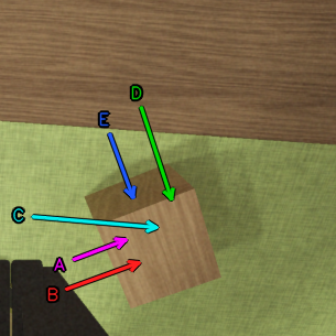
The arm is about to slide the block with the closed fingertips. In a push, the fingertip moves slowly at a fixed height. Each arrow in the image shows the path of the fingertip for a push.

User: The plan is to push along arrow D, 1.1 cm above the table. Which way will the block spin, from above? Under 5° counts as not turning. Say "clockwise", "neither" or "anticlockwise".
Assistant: clockwise
